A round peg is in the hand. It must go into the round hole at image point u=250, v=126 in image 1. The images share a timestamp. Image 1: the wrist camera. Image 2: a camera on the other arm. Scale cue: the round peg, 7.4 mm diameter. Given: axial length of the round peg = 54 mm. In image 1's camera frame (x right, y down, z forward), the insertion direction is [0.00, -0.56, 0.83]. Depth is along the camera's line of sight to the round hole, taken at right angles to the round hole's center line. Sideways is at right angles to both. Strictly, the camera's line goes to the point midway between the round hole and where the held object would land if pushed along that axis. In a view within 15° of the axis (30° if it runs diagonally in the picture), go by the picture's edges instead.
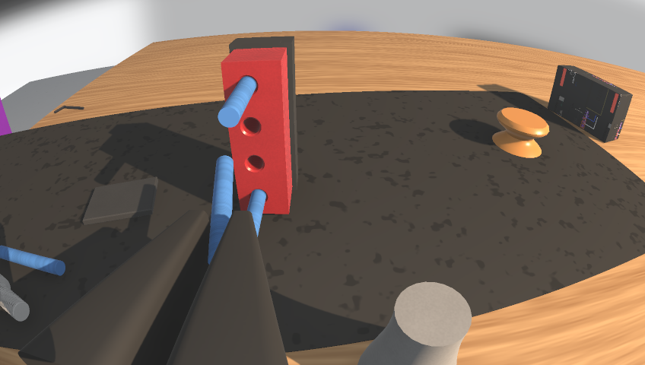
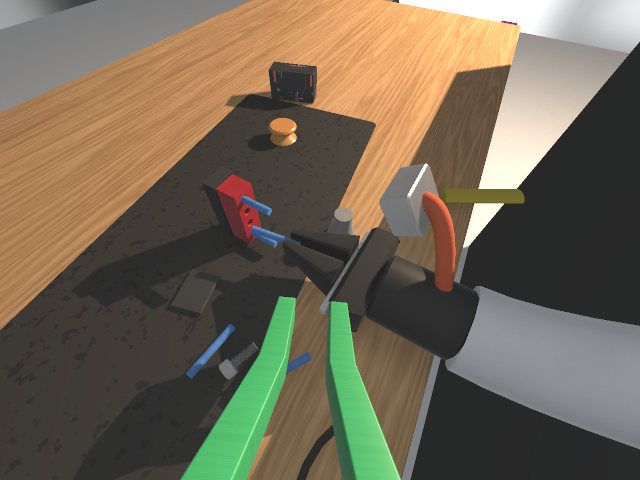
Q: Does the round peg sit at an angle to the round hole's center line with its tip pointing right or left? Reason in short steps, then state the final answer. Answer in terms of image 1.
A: Tip at (224, 162)
30 mm back along its center line: (221, 209)
If it were straight, that would be at (206, 206)
The difference has a component of 15.6 px right
At about 2.77 px/mm, that's 15.6 / 2.77 = 5.6 mm
Its back end leans asin(5.6 / 30) = 11° that way, so its tip points left
Final answer: left
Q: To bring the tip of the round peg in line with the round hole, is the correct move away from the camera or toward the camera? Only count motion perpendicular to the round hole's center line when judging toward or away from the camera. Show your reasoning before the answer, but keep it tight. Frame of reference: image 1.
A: Image 1: tip at (224, 162), round hole at (250, 126)
Image 2: tip at (252, 228), round hole at (247, 211)
Let g be the gap along the axis, d the offset away from image 1's camera, and s the offset to the right in image 1
s ≈ -4.1 mm
In image 1 it looks 18.2 mm out along the axis: 0.46 g + 0.89 d + 0.03 s = 18.2
In image 2 it looks 13.1 mm out along the axis: 0.85 g + 0.28 d + 0.44 s = 13.1
Solving: g = 13.0 mm, d = 13.9 mm
Final answer: toward
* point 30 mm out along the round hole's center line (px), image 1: (236, 162)
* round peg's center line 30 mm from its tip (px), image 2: (278, 238)
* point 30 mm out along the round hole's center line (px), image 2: (270, 223)
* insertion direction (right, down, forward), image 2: [-0.86, -0.43, 0.27]
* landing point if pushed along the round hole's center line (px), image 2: (243, 223)
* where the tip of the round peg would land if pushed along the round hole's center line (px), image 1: (231, 148)
